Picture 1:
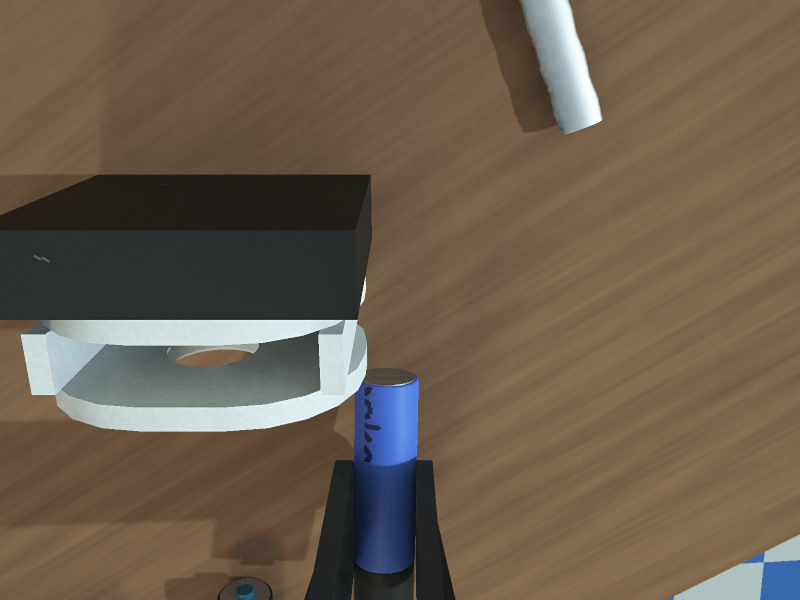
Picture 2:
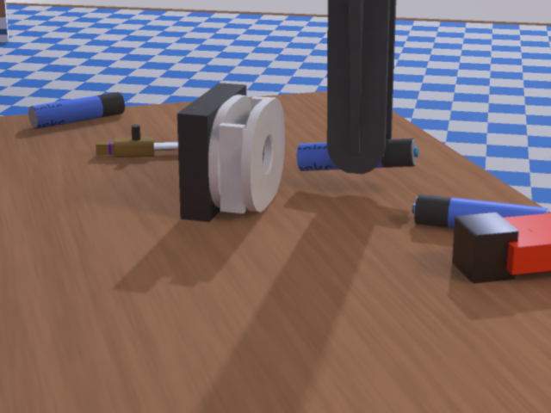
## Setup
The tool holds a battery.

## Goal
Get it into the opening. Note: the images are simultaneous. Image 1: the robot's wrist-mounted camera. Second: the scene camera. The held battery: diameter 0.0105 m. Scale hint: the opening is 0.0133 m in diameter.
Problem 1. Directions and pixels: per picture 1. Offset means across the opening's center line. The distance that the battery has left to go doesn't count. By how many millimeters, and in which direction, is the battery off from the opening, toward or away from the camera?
4.6 mm away from the camera

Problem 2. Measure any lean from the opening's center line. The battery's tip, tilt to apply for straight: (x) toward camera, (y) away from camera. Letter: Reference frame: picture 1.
x

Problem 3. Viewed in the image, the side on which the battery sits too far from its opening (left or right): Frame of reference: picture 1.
Right

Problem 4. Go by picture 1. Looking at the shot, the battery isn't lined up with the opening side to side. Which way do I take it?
Left

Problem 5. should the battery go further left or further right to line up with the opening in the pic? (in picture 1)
further left

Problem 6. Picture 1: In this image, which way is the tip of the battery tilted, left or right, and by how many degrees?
Right, 2.2 degrees
